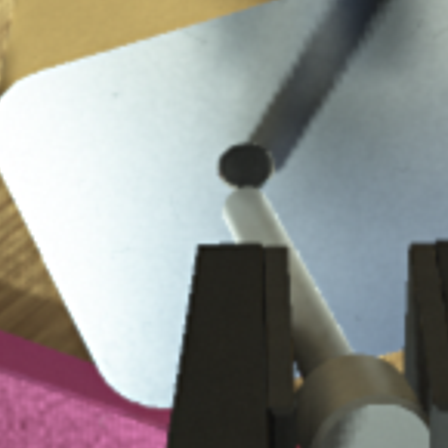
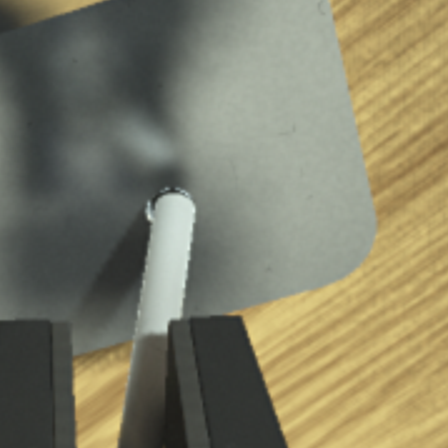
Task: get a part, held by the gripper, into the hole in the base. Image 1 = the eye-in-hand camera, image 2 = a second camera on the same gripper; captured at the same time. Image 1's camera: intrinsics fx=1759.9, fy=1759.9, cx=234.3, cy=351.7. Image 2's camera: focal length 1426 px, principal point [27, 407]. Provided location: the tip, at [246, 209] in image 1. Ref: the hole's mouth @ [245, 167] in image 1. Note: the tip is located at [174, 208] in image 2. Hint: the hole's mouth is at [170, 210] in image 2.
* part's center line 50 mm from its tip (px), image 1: [365, 437]
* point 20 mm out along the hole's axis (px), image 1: [247, 285]
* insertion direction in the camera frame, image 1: [0.00, -0.62, 0.79]
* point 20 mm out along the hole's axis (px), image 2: [186, 299]
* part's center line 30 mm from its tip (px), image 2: [146, 402]
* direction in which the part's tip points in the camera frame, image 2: [0.16, -0.76, 0.63]
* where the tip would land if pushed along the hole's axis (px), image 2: [172, 192]
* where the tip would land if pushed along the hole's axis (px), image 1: [245, 187]
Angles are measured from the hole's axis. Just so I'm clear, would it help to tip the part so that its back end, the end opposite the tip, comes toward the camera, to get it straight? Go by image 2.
Yes
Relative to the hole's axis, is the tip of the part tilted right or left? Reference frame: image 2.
right
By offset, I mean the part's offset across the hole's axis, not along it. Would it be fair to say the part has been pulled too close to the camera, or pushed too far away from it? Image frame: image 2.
pulled
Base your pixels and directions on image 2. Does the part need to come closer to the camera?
No.
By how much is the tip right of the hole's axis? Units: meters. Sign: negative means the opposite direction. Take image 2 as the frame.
0.0005
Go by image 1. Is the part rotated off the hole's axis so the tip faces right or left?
left
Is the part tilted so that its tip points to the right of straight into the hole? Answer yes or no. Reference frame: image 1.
no
